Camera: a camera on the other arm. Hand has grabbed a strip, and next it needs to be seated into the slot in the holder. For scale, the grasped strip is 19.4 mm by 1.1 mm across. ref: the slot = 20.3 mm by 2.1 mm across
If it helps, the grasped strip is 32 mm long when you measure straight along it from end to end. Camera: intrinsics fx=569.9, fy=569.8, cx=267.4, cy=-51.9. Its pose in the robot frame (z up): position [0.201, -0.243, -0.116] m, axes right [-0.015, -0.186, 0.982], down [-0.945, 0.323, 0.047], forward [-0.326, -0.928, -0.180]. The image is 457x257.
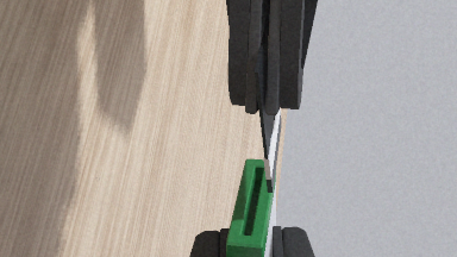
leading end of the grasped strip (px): (275, 155)
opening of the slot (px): (253, 197)
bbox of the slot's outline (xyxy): [241, 165, 264, 234]
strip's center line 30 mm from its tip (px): (263, 49)
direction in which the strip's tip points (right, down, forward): [0.08, 0.88, 0.47]
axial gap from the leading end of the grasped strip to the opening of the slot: 0.0078 m
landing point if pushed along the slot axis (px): (275, 184)
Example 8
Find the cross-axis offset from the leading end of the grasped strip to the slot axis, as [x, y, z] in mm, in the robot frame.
[0.0, 4.9, -4.0]
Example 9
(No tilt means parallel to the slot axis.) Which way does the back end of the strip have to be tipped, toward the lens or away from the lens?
Away from the lens
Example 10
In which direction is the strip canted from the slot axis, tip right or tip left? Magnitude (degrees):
right, 4 degrees
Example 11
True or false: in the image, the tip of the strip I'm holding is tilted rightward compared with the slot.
True
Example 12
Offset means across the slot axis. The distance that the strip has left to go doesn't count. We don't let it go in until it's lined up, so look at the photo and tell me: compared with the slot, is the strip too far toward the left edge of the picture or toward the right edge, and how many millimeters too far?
Toward the right edge, 4.9 mm
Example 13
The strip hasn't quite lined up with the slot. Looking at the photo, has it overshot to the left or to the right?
It has overshot to the right.
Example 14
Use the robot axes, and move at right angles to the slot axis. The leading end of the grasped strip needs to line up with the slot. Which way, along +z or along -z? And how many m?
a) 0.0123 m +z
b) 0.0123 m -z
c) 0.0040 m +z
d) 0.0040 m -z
d
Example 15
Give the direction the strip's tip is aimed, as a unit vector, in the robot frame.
[-0.98, -0.17, 0.03]
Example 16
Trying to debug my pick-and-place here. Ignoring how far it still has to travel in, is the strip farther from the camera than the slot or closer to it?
Farther
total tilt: 10 degrees
